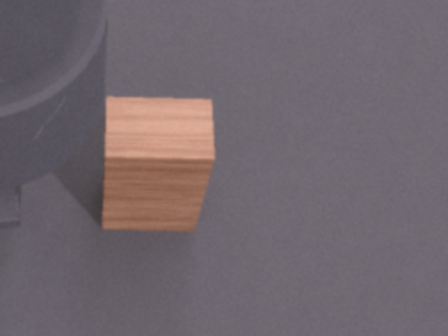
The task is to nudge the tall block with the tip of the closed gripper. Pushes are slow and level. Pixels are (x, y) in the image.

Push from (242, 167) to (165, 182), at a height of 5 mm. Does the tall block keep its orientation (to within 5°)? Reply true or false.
false
